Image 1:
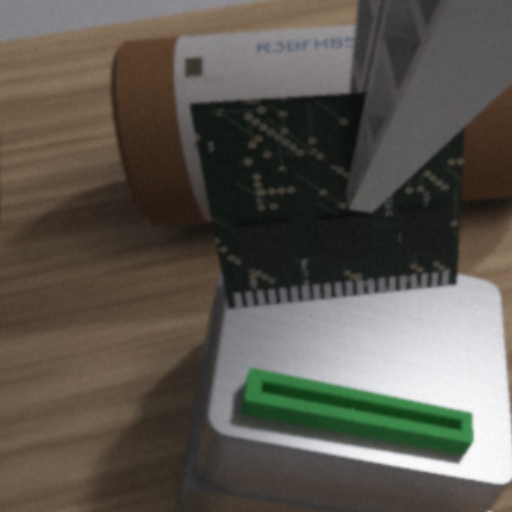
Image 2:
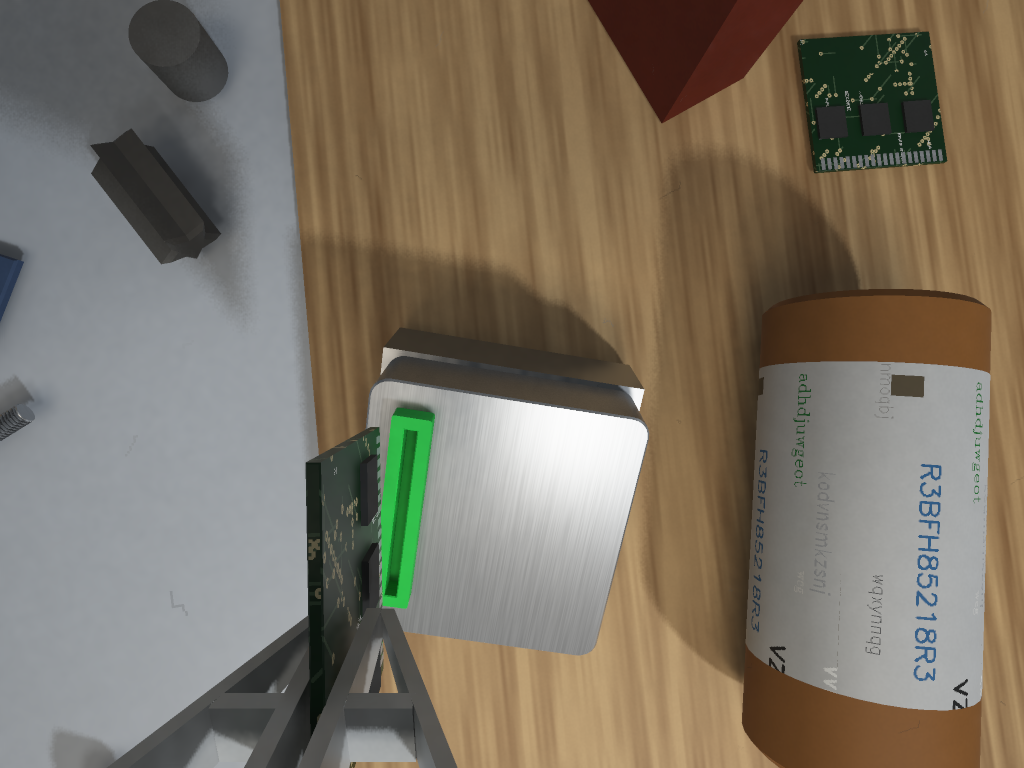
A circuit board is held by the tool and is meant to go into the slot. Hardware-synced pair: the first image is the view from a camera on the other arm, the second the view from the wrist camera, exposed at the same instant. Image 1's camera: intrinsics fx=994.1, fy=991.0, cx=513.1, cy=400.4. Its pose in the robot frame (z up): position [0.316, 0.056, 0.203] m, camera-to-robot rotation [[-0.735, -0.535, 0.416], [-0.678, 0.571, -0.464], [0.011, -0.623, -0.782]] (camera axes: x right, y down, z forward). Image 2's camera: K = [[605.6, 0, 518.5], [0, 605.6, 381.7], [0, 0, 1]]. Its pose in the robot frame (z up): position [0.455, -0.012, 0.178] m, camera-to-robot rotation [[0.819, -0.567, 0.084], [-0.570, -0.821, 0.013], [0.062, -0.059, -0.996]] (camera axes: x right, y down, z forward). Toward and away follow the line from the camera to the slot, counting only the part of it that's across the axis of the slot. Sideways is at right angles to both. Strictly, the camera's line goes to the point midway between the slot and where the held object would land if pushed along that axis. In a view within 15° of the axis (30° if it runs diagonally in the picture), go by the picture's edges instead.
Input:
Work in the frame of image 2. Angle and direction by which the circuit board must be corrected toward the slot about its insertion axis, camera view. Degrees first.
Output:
10° clockwise
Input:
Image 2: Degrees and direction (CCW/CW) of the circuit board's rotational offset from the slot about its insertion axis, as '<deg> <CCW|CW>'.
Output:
10 CCW
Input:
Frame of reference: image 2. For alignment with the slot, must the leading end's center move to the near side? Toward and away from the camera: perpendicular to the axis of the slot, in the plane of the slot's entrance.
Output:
No
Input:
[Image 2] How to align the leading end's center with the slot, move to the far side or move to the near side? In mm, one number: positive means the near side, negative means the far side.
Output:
-12.3
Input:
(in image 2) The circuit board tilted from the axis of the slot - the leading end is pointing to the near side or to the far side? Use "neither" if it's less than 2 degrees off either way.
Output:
Far side
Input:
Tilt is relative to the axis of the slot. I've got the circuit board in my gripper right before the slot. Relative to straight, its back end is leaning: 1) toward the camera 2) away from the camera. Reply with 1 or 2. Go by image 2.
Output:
1
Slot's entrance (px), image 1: [365, 406]
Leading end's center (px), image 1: [345, 294]
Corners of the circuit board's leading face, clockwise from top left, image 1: [229, 303], [454, 280], [455, 286], [229, 309]
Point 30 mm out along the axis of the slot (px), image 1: [407, 313]
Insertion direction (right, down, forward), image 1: [-0.38, 0.59, 0.71]
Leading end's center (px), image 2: [377, 547]
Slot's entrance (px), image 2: [399, 517]
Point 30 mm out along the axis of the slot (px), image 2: [369, 603]
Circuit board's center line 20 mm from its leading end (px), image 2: [355, 588]
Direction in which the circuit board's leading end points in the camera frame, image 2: [-0.08, -0.02, 1.00]
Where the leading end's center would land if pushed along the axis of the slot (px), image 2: [407, 469]
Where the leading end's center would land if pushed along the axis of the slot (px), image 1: [306, 393]
